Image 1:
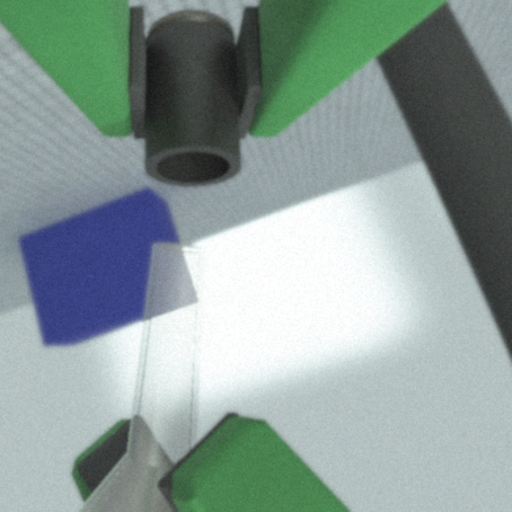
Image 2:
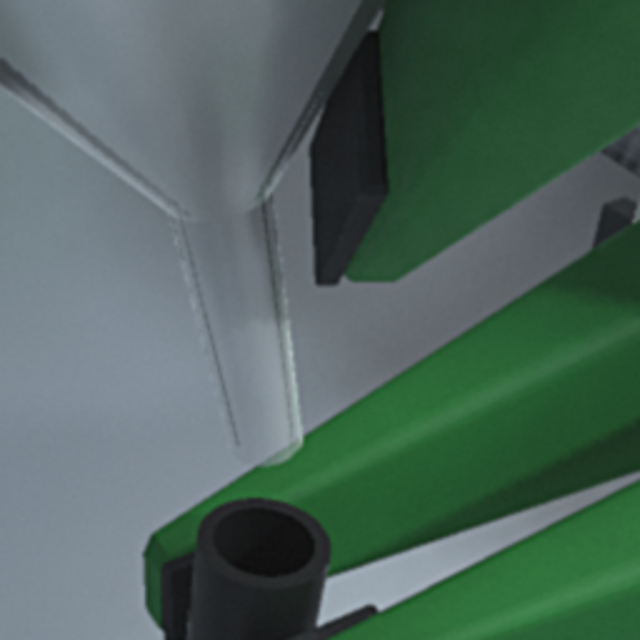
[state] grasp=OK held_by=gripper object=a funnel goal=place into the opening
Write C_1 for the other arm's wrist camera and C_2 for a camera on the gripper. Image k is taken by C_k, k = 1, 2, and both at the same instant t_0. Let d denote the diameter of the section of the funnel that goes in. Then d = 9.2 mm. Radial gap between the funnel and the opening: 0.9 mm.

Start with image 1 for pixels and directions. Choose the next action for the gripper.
Swing the funnel's rear end 6° to the right and 14° nearer to the camera, pivoting on its tip. Shift the funnel 2.1 mm to the right. Then push it straight in.
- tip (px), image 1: (179, 245)
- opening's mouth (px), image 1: (192, 168)
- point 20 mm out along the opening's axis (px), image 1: (195, 302)
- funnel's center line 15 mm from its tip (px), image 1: (170, 354)
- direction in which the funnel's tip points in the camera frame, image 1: [0.09, -0.99, 0.13]
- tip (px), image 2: (265, 442)
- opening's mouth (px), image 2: (263, 541)
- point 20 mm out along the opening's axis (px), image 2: (286, 388)
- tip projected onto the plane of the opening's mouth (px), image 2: (253, 529)
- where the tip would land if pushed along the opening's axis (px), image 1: (178, 168)
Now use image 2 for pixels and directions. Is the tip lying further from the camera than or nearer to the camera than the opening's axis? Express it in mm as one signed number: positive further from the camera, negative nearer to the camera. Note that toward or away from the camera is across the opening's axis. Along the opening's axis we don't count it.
1.6
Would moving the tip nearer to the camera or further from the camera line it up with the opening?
nearer
